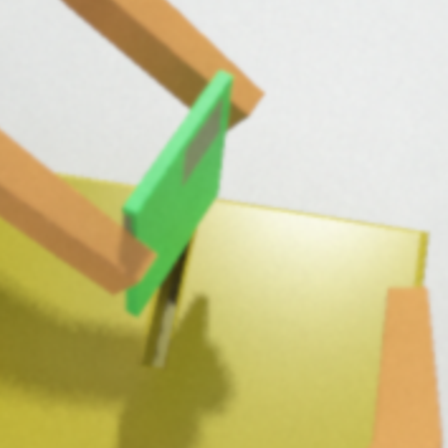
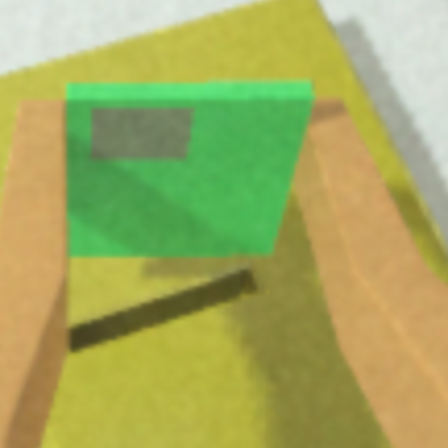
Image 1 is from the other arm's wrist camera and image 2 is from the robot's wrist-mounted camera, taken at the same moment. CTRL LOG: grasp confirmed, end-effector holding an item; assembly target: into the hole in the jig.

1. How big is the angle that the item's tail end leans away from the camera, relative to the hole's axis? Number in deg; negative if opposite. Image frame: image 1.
-3

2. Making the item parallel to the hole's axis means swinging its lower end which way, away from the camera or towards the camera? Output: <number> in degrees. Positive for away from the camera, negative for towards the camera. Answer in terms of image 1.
-3

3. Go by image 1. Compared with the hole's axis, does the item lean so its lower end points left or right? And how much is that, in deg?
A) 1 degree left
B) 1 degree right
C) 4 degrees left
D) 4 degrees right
C

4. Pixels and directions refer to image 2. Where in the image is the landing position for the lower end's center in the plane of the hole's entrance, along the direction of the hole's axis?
[159, 297]

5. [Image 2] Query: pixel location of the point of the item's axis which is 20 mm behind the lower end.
[181, 157]

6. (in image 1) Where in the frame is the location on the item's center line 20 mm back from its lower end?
[176, 185]

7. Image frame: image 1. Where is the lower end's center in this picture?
[173, 252]

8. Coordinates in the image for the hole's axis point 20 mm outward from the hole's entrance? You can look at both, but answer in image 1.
[161, 230]

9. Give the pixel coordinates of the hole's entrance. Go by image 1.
[168, 292]

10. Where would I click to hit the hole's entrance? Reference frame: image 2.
[162, 308]

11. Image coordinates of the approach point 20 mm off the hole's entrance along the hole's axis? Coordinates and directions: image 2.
[174, 242]

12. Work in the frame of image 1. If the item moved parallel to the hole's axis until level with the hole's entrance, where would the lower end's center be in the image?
[177, 295]

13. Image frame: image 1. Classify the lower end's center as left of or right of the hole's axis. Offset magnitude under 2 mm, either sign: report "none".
none

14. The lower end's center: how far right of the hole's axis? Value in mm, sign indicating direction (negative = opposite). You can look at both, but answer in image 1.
1.4

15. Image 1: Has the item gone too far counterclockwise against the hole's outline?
No

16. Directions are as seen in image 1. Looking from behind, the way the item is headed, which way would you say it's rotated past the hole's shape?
Clockwise.

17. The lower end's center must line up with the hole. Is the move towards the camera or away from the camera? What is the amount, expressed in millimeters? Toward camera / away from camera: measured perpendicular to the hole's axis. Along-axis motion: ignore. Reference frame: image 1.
0.6 mm away

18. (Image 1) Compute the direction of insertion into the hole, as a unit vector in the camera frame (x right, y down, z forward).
[-0.09, 0.53, 0.84]

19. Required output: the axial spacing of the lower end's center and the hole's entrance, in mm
14.5

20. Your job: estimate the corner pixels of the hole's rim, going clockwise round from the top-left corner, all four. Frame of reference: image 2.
[62, 327], [250, 265], [260, 288], [71, 351]

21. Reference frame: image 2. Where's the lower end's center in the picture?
[167, 249]
